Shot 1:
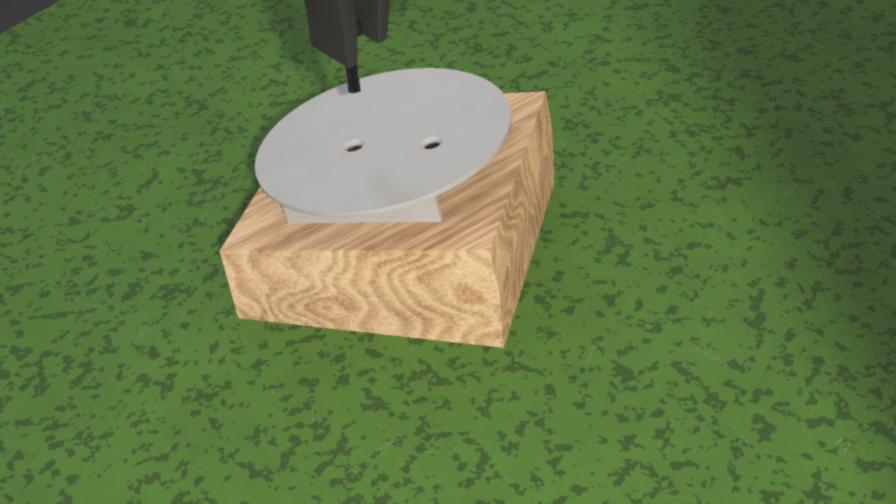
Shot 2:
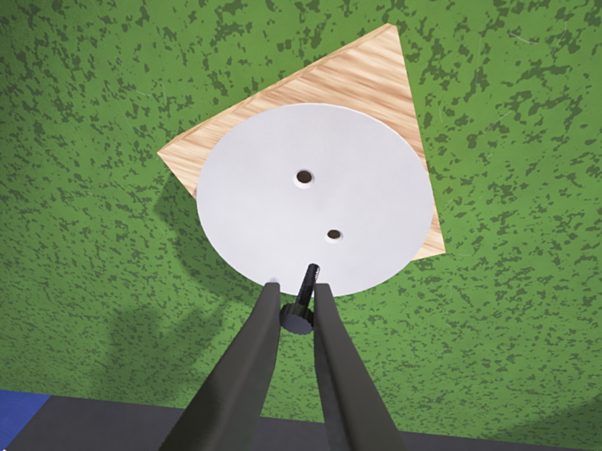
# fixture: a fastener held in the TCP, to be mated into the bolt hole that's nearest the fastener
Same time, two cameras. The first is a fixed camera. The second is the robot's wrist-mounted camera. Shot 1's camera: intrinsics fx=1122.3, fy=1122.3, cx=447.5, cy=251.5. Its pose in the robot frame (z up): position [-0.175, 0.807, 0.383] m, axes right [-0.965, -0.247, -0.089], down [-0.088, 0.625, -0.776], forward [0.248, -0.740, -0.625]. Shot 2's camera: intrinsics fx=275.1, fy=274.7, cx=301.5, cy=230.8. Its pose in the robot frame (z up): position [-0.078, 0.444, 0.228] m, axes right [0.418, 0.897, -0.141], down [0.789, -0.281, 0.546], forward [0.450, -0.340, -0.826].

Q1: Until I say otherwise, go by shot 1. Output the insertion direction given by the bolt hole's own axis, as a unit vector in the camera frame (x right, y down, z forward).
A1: [0.20, 0.78, 0.59]
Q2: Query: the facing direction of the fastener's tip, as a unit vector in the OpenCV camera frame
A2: [0.09, 0.88, 0.47]
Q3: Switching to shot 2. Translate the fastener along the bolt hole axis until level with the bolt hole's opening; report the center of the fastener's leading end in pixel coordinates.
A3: (316, 235)
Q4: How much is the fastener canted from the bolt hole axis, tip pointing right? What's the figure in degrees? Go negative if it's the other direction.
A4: 11
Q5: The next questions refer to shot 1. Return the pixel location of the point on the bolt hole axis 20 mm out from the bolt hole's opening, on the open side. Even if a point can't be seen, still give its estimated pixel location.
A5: (342, 107)
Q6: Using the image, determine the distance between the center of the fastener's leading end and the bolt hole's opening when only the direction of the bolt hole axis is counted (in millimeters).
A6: 23.5
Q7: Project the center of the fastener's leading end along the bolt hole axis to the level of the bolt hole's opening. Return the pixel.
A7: (367, 135)
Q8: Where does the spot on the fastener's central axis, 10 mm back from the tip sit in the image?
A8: (351, 69)
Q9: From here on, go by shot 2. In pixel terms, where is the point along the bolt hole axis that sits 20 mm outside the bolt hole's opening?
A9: (333, 263)
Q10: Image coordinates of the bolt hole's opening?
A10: (333, 236)
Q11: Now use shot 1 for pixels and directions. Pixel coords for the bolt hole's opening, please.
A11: (353, 145)
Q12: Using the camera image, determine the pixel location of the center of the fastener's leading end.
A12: (354, 91)
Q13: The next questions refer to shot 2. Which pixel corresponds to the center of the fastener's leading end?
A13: (314, 267)
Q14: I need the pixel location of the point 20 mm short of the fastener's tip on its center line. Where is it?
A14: (302, 301)
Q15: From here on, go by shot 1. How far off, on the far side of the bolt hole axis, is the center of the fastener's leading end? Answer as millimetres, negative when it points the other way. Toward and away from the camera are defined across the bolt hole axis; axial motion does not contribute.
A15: 5.4
